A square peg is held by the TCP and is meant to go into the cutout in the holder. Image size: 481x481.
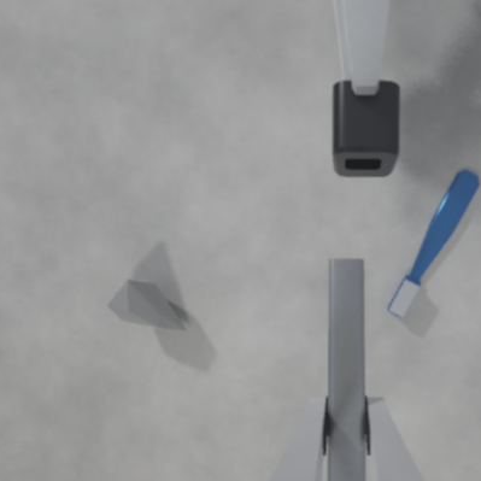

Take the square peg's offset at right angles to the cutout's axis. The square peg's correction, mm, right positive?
4.7 mm

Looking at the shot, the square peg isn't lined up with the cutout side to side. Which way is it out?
Left

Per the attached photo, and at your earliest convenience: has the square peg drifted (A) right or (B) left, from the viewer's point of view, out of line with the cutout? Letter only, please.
B

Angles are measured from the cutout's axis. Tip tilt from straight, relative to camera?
8° away from the camera.

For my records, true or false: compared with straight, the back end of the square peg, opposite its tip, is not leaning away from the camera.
True
